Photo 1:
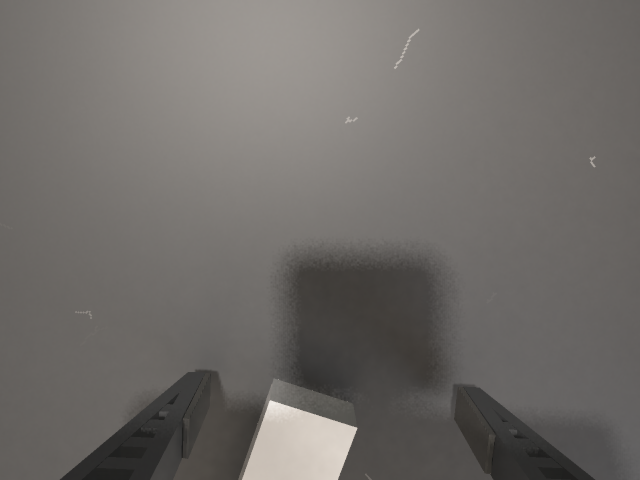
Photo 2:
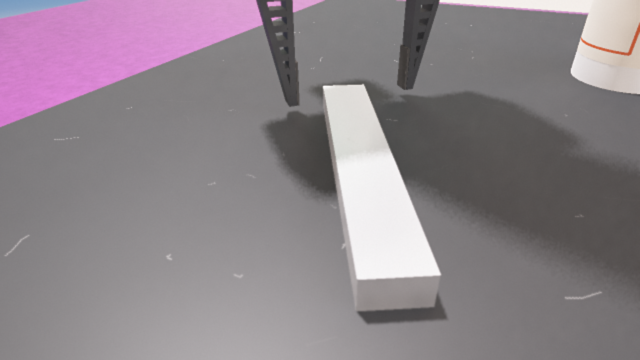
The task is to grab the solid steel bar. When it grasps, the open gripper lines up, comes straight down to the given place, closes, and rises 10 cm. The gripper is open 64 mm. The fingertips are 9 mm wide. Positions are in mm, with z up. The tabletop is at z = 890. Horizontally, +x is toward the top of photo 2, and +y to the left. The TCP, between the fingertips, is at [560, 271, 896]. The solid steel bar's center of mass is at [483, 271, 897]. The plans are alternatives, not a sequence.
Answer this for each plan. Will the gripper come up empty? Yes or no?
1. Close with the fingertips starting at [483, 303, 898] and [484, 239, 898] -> No
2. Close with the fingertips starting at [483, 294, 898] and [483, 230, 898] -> No
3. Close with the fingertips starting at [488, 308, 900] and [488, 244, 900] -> No
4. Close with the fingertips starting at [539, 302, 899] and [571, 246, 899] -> Yes
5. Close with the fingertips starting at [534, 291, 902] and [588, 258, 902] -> Yes
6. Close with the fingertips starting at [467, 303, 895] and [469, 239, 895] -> No
